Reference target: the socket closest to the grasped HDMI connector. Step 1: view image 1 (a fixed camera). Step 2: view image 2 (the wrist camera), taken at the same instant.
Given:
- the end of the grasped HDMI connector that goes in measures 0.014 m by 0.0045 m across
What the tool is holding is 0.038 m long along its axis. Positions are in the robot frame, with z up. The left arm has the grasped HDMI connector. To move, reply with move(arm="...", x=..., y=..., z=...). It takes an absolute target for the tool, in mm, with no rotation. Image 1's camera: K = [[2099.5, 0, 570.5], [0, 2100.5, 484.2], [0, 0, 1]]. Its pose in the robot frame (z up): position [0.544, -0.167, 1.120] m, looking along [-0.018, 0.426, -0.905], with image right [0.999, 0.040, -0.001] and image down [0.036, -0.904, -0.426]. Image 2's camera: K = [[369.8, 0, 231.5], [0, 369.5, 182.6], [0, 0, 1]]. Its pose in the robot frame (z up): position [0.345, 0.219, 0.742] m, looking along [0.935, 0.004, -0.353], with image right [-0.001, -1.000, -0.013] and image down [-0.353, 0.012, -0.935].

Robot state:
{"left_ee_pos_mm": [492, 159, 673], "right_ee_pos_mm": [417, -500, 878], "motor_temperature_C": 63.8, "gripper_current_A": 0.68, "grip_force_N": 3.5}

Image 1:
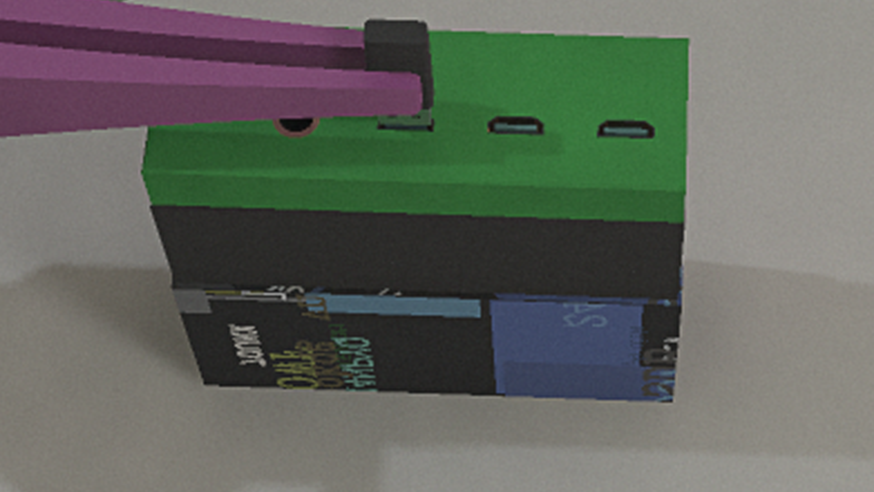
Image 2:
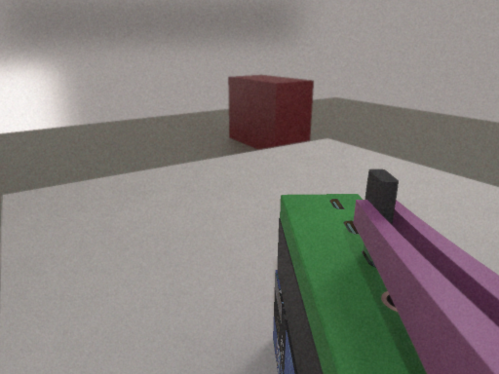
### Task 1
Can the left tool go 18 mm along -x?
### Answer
move(arm="left", x=474, y=159, z=673)

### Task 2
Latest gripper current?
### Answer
0.68 A

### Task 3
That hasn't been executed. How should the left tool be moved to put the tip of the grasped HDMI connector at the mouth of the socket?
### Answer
move(arm="left", x=492, y=159, z=672)
